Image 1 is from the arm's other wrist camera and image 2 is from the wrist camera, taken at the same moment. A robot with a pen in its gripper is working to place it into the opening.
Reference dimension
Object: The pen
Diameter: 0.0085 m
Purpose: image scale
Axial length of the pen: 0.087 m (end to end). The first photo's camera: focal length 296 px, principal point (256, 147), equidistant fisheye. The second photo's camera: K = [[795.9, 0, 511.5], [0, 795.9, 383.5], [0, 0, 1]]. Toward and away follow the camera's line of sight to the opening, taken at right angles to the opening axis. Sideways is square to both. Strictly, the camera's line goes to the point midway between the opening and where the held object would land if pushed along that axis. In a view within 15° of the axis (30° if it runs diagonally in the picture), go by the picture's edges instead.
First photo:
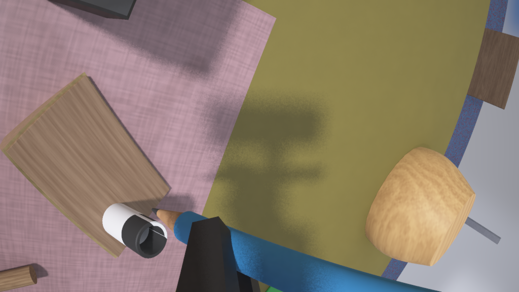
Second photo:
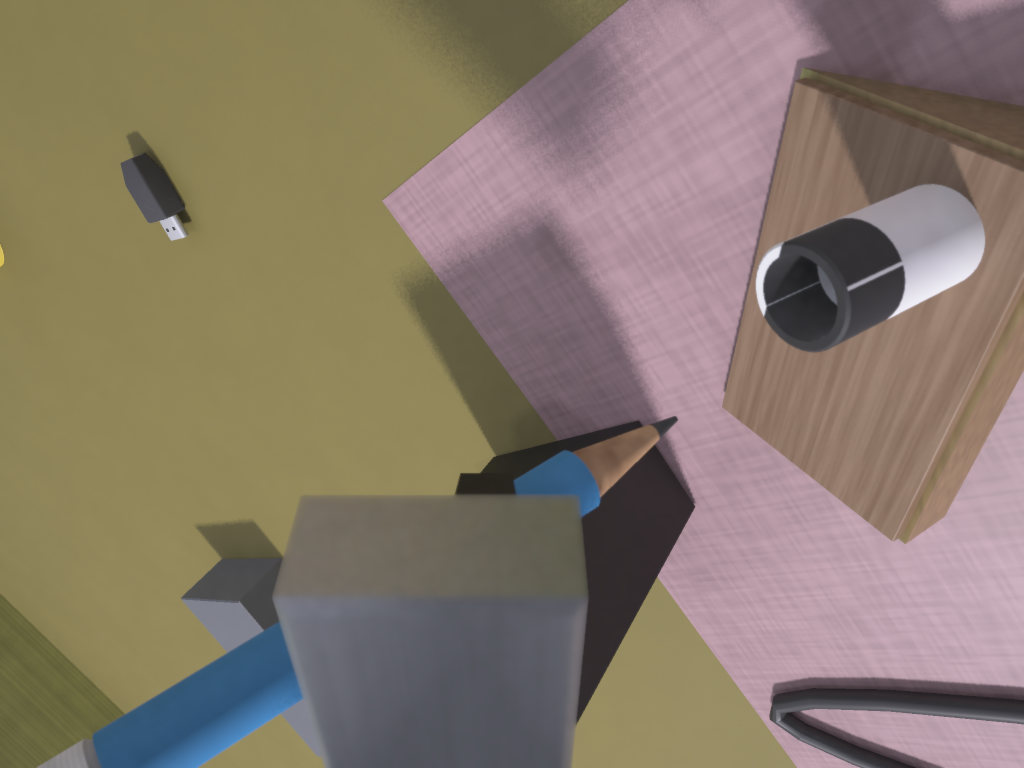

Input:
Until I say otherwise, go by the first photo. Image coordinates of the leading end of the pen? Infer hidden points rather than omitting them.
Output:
(152, 209)
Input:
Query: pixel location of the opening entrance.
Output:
(152, 240)
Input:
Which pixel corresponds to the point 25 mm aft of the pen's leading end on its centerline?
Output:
(205, 235)
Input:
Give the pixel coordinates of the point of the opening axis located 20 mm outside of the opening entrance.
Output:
(188, 260)
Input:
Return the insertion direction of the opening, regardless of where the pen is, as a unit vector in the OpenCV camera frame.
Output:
[-0.81, -0.11, 0.57]
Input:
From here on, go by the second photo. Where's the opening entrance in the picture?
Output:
(798, 298)
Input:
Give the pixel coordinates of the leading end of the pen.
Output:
(675, 418)
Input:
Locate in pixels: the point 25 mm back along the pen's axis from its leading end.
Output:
(533, 507)
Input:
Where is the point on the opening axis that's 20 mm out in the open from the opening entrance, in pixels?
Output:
(680, 353)
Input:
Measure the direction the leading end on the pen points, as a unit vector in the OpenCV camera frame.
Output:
[0.81, -0.44, 0.40]
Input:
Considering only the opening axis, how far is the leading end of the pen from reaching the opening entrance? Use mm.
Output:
12.7 mm
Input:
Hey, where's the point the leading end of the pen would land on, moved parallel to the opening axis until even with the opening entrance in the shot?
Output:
(741, 385)
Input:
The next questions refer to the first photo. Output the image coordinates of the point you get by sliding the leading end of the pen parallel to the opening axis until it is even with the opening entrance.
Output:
(131, 199)
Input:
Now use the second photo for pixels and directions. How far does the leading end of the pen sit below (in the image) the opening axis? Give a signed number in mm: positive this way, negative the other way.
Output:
7.2
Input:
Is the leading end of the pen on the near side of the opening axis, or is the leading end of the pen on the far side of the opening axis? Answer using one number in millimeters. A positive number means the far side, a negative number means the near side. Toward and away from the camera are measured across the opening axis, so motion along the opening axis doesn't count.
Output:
17.9
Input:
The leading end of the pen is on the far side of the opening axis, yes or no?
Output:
Yes
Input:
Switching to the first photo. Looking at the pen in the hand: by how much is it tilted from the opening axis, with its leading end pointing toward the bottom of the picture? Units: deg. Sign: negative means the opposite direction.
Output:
-2
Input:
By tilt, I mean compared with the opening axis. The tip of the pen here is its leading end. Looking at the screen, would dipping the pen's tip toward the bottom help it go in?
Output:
Yes
